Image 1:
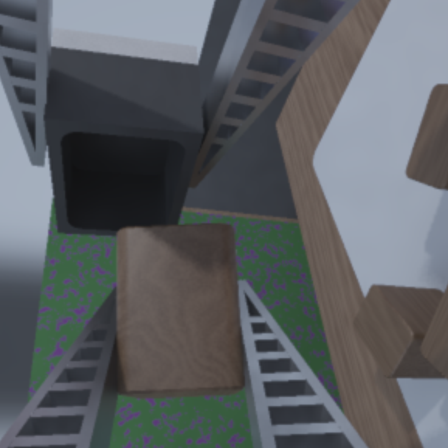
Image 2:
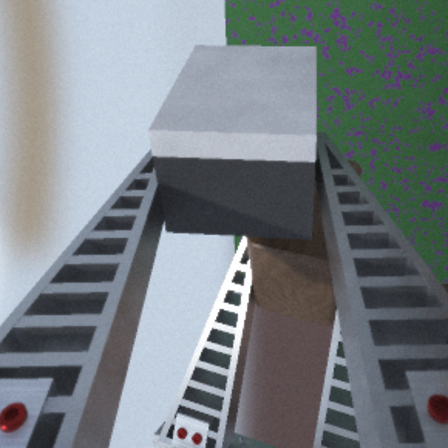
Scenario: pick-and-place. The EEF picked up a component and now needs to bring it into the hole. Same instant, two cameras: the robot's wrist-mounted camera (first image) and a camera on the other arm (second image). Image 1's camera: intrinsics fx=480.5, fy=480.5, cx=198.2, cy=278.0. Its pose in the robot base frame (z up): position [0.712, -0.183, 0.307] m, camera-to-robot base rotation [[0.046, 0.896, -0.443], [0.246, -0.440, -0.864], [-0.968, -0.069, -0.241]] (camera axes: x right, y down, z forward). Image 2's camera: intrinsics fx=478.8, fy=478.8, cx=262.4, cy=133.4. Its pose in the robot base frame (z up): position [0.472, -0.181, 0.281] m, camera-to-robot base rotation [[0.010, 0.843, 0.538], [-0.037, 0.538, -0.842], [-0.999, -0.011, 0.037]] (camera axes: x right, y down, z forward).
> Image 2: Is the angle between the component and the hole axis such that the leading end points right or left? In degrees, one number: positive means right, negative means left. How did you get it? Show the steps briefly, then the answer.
Leading end at (306, 199)
50 mm back along its center line: (306, 259)
If it were straight, that would be at (304, 274)
The difference has a component of 3.3 px right
At about 1.93 px/mm, that's 3.3 / 1.93 = 1.7 mm
Its rear end leans asin(1.7 / 50) = 2° that way, so its leading end points left
Final answer: -2

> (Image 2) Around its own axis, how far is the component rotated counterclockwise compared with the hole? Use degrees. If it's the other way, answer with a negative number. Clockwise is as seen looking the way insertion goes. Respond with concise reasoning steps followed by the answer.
Across its leading end, its midline runs from (264, 190) to (350, 208)
Matched to the hole, that would run from (263, 198) to (351, 200)
So it's rolled about 13° counterclockwise
Final answer: 13

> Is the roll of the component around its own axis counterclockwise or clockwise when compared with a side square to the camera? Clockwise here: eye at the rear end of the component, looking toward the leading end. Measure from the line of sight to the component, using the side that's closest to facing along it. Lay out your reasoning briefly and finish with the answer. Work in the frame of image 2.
Across its leading end, its midline runs from (264, 190) to (350, 208)
Square to the camera, that would run from (263, 198) to (351, 199)
So it's rolled about 14° counterclockwise
Final answer: Counterclockwise

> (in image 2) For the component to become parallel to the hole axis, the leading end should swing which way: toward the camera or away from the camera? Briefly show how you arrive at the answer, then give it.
Leading end at (306, 199)
50 mm back along its center line: (306, 259)
If it were straight, that would be at (304, 274)
The difference has a component of 13.6 px away from the camera
At about 1.49 px/mm, that's 13.6 / 1.49 = 9.1 mm
Its rear end leans asin(9.1 / 50) = 10° that way, so its leading end points toward the camera
Final answer: Away

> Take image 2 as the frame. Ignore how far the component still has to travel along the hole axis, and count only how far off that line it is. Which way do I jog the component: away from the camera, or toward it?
toward

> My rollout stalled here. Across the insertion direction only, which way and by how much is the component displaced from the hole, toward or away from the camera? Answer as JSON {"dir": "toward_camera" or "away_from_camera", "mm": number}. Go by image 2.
{"dir": "away_from_camera", "mm": 9.2}
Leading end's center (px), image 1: (179, 251)
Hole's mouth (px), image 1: (121, 190)
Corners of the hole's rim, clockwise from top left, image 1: (59, 130), (188, 141), (165, 233), (68, 228)
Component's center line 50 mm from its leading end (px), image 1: (183, 376)
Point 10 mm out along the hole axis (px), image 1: (120, 211)
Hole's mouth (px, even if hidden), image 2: (249, 176)
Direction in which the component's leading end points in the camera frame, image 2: [-0.06, -0.73, -0.68]
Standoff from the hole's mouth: 20.5 mm
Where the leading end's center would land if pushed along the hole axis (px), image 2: (308, 162)
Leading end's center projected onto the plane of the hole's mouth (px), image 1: (177, 209)

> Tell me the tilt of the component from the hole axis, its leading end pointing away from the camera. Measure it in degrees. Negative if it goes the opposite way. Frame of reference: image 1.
-11

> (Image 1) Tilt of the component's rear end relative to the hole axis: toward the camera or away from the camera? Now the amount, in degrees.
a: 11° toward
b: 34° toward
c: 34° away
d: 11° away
d
